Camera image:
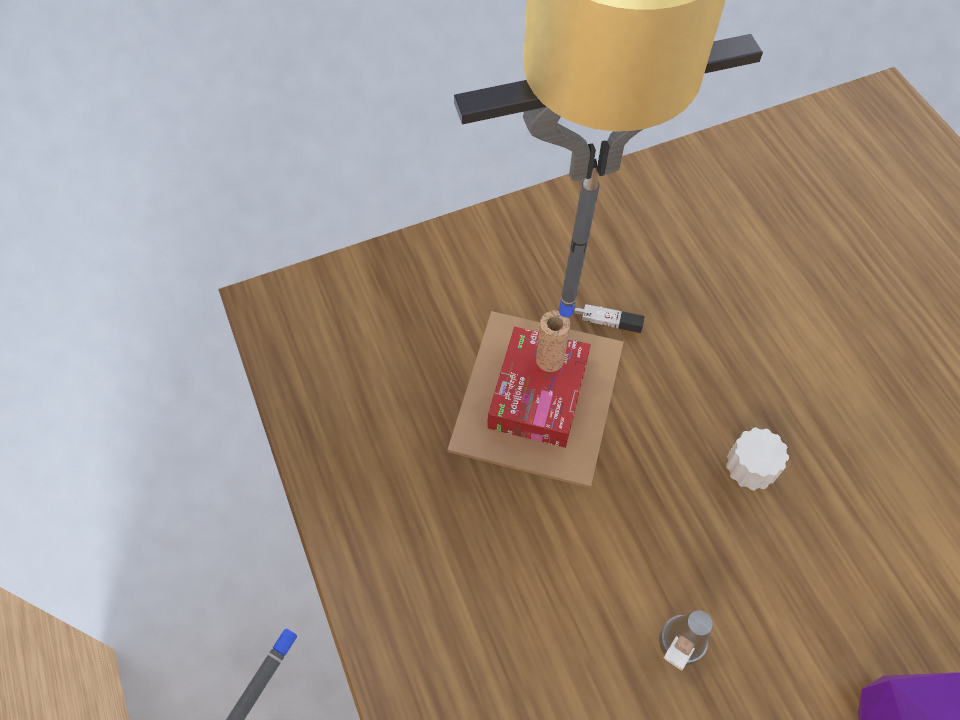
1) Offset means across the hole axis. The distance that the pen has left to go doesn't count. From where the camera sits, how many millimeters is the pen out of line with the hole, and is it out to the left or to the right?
5.3 mm, to the right
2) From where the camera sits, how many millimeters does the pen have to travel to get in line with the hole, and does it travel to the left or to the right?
5.3 mm, to the left
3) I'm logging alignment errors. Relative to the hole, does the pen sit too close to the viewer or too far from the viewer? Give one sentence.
It sits too far from the viewer.
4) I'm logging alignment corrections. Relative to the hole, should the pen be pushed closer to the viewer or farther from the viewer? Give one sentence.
It should be pushed closer to the viewer.
